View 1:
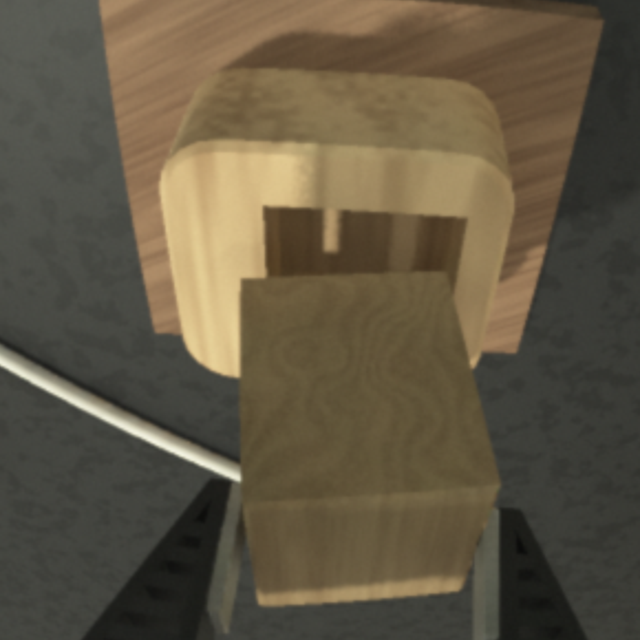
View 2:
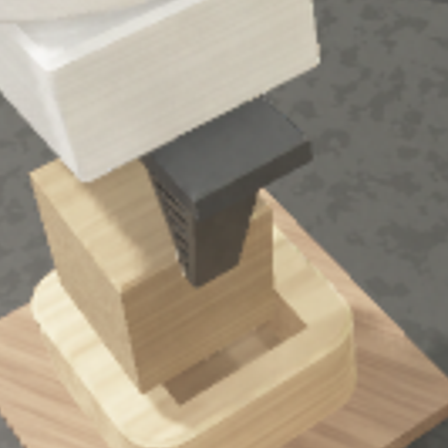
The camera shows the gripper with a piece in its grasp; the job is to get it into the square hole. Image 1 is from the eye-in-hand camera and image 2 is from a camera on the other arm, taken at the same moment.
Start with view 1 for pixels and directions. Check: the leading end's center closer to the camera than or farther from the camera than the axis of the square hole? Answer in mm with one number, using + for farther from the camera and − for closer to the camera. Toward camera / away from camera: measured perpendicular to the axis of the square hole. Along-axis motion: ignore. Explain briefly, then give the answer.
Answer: View 1: leading end at [340, 340], square hole at [360, 285]
View 2: leading end at [168, 302], square hole at [204, 317]
Let g be the gap along the axis, d the offset away from view 1's camera, and s the offset to the right in view 1
s ≈ -3.2 mm
In view 1 it looks 11.0 mm out along the axis: 0.7 g + 0.72 d + 0.01 s = 11.0
In view 2 it looks 5.5 mm out along the axis: 0.61 g - 0.3 d - 0.73 s = 5.5
Solving: g = 8.6 mm, d = 7.0 mm
Answer: 7.0
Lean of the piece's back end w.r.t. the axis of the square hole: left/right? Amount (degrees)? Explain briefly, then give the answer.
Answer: Leading end at [340, 340]
30 mm back along its center line: [356, 469]
If it were straight, that would be at [332, 469]
The difference has a component of 23.5 px right
At about 5.79 px/mm, that's 23.5 / 5.79 = 4.1 mm
Its back end leans asin(4.1 / 30) = 8° that way, so its leading end points left
Answer: 8° right
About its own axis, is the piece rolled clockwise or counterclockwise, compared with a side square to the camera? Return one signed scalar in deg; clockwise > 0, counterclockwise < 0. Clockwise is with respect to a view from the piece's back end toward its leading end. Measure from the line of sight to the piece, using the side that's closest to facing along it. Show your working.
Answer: Across its leading end, its midline runs from [250, 344] to [429, 336]
Square to the camera, that would run from [251, 350] to [429, 329]
So it's rolled about 6° clockwise
Answer: 6
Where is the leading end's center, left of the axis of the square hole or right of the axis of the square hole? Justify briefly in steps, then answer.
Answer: Leading end at [340, 340], square hole at [360, 285]
Gap along the axis ≈ 8.6 mm
Pushed straight in, it lands at [342, 309]
Its miss has a component of 16.1 px left
Scale that way ≈ 4.96 px/mm
Offset = 16.1 / 4.96 = 3.2 mm
Answer: left
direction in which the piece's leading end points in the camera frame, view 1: [-0.12, -0.70, 0.70]
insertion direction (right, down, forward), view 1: [0.01, -0.71, 0.71]
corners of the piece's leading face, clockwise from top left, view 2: [66, 287], [190, 220], [269, 317], [143, 392]
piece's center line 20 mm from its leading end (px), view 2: [161, 257]
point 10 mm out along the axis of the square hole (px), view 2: [199, 293]
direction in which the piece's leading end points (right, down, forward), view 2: [-0.10, 0.56, 0.82]
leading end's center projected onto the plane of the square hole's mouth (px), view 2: [173, 323]
